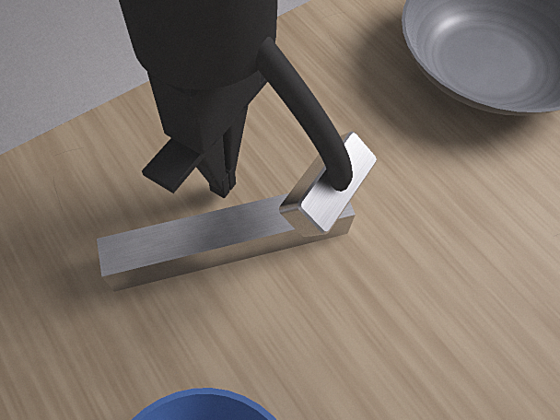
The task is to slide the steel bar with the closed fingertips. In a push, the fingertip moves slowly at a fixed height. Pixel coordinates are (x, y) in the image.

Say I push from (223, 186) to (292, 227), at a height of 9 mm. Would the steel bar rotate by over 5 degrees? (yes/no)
yes

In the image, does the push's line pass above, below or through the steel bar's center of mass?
Above it

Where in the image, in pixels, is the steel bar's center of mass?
(228, 236)
